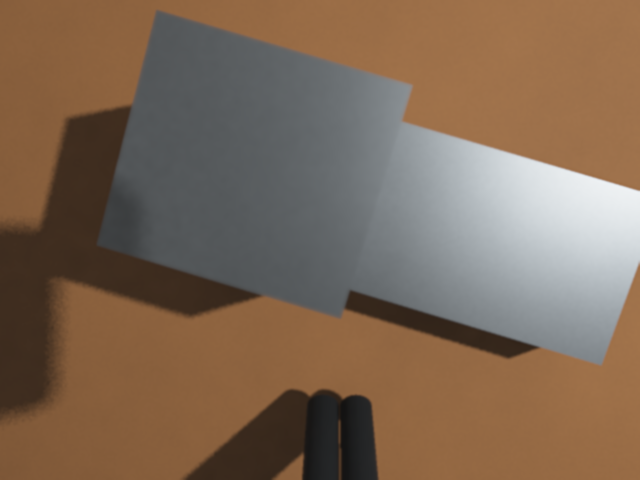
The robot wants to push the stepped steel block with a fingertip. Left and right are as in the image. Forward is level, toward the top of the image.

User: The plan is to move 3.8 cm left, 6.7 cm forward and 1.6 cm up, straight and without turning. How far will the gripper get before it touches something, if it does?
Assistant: About 3.5 cm

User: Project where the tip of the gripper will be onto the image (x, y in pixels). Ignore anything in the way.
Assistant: (133, 94)

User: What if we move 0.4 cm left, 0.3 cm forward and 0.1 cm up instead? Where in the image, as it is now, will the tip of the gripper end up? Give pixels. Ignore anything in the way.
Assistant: (322, 399)
